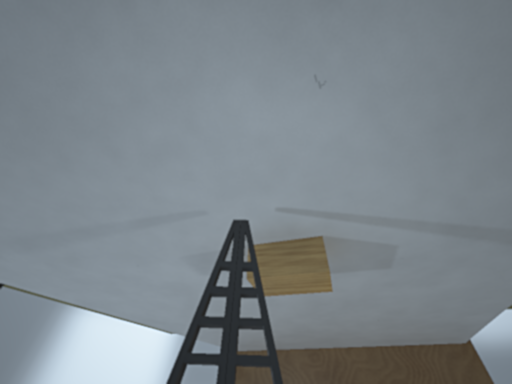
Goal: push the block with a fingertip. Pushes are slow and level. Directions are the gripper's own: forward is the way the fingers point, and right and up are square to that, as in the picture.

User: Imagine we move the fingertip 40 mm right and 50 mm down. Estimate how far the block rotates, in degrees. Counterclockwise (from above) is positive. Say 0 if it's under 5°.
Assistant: -18

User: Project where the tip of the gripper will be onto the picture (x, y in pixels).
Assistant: (294, 260)
